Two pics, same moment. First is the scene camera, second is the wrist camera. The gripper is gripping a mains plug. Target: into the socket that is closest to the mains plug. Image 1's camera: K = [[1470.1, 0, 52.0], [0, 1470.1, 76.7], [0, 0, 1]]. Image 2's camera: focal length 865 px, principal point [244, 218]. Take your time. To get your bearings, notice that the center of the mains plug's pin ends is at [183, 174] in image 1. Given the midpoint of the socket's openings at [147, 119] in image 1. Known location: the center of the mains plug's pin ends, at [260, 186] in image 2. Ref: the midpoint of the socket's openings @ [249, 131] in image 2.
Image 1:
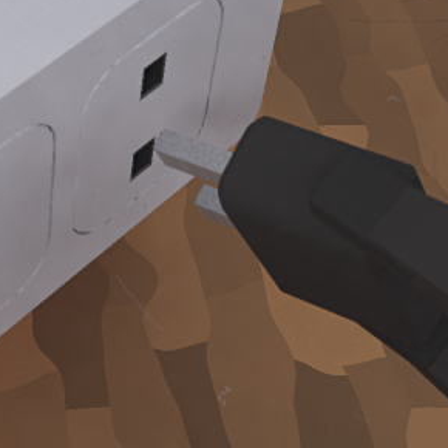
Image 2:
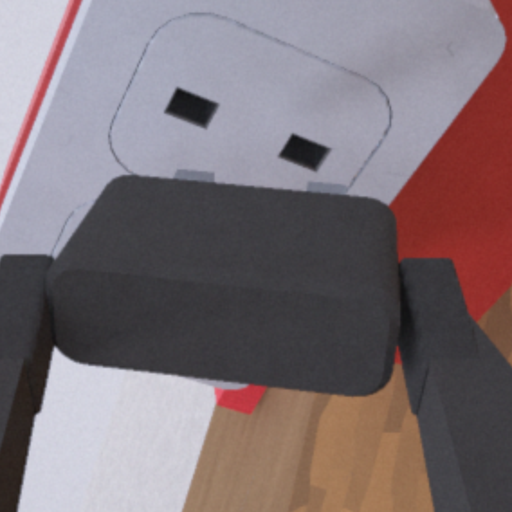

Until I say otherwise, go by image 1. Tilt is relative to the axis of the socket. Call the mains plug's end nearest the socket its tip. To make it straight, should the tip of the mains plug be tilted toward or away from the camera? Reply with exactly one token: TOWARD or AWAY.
TOWARD
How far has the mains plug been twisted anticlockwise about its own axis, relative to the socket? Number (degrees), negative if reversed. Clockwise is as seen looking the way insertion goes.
24
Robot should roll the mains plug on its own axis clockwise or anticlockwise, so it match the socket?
clockwise
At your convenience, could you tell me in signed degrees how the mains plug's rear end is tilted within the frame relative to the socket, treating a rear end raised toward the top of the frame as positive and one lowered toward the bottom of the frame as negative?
+15°
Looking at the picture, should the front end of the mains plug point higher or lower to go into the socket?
higher
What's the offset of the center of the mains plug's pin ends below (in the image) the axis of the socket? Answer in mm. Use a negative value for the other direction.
3.9
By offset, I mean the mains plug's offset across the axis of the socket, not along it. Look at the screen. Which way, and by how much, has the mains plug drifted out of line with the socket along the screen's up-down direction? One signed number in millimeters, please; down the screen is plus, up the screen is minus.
+3.9 mm
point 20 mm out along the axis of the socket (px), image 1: [235, 184]
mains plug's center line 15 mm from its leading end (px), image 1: [258, 202]
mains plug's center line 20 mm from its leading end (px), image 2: [244, 241]
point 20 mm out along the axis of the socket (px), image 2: [252, 203]
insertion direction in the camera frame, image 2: [-0.02, -0.64, 0.77]
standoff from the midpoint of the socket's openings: 11.0 mm
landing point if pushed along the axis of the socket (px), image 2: [258, 148]
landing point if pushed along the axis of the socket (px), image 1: [136, 138]
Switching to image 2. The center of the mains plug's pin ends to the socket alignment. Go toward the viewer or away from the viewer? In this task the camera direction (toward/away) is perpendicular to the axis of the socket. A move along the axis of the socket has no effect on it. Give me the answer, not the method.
toward
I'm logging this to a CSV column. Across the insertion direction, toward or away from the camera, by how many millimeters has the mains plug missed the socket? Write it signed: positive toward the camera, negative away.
-3.8
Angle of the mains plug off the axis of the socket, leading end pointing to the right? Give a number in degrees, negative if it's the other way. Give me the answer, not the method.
8
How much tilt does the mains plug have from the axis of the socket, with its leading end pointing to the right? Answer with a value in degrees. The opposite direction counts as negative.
8
